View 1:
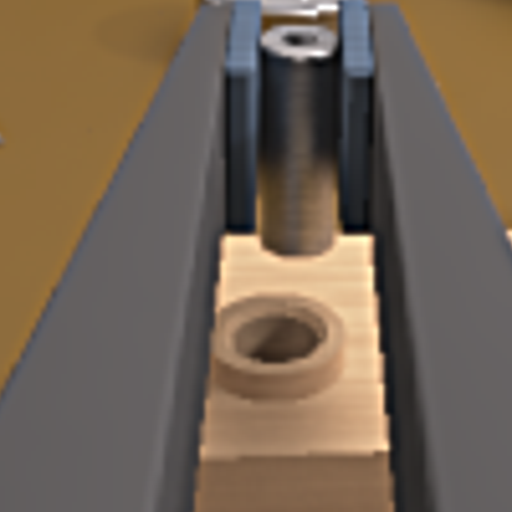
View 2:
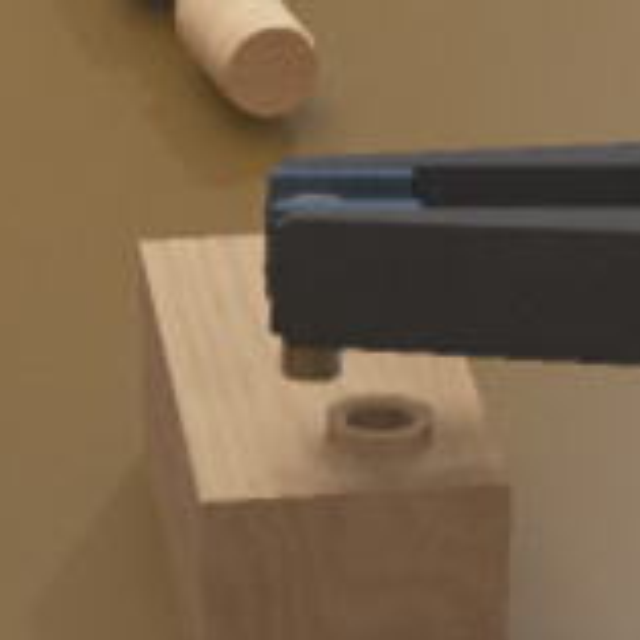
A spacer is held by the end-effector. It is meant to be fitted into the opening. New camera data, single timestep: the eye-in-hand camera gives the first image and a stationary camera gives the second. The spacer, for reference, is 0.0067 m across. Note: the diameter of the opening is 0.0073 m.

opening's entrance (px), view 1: x=275, y=331
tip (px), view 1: x=297, y=238
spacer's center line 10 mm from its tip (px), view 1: x=298, y=135
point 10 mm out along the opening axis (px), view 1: x=276, y=223
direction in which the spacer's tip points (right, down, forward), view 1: [-0.02, 0.95, 0.30]
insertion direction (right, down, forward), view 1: [-0.02, 0.96, 0.27]
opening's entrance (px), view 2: x=379, y=414
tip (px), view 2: x=311, y=370
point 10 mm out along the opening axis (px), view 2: x=380, y=328
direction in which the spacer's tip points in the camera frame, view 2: [-0.03, 0.84, 0.54]
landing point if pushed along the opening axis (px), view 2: x=311, y=409
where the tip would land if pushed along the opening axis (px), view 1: x=296, y=284

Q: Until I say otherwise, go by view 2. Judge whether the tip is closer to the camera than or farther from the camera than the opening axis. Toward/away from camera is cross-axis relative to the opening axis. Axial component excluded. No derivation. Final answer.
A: farther

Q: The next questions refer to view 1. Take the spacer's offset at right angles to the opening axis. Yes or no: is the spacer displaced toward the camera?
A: No

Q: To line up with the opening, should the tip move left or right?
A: left

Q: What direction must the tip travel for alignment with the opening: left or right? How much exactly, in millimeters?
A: 1.8 mm left
